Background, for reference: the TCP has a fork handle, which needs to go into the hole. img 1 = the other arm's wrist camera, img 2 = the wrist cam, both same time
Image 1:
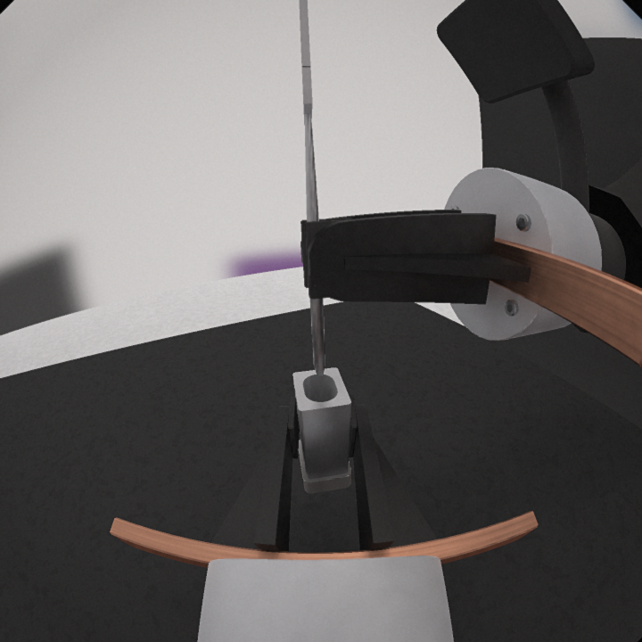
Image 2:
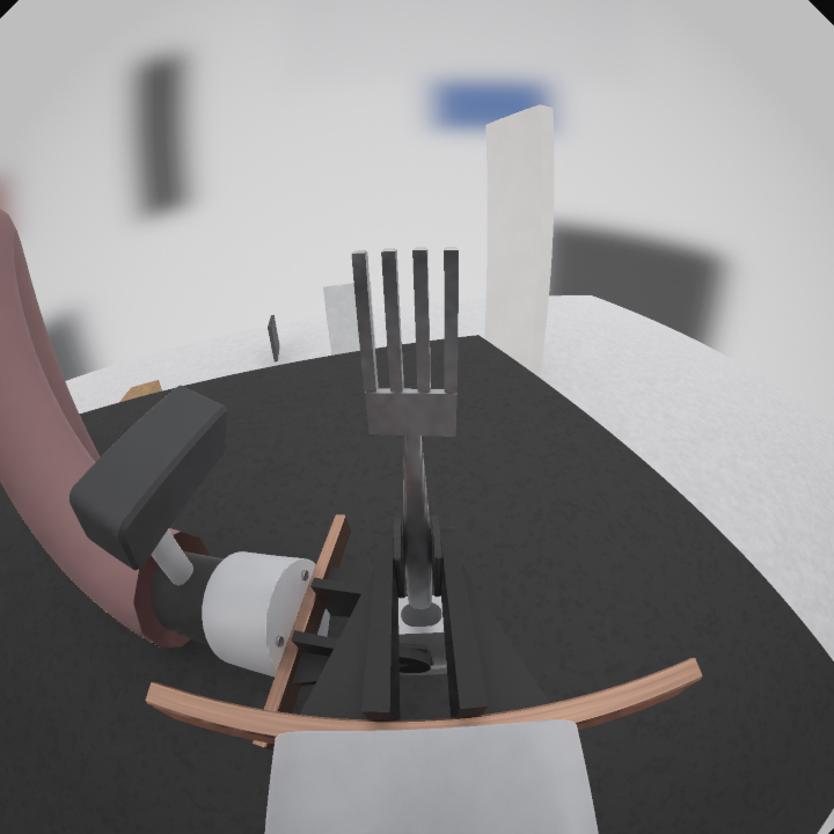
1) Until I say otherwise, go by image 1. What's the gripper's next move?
Twist the fork handle 7 deg counterclockwise, as seen from its rear end. Then push it straight in.
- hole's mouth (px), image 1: (319, 387)
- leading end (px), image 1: (319, 371)
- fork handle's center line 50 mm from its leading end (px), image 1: (311, 201)
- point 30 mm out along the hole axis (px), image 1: (315, 298)
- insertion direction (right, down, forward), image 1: [0.04, 0.90, 0.42]
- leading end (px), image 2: (420, 606)
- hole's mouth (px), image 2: (421, 614)
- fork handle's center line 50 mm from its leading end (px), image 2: (415, 509)
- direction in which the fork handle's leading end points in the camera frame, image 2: [0.04, 0.85, 0.53]
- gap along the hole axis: 6.3 mm
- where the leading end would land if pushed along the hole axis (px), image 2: (420, 614)
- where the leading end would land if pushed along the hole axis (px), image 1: (320, 387)
